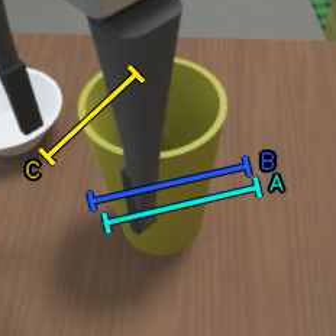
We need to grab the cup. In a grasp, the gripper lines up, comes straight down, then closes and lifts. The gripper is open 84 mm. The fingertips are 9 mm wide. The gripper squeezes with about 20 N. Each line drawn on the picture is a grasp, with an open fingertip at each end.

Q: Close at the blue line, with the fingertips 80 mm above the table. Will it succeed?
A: No
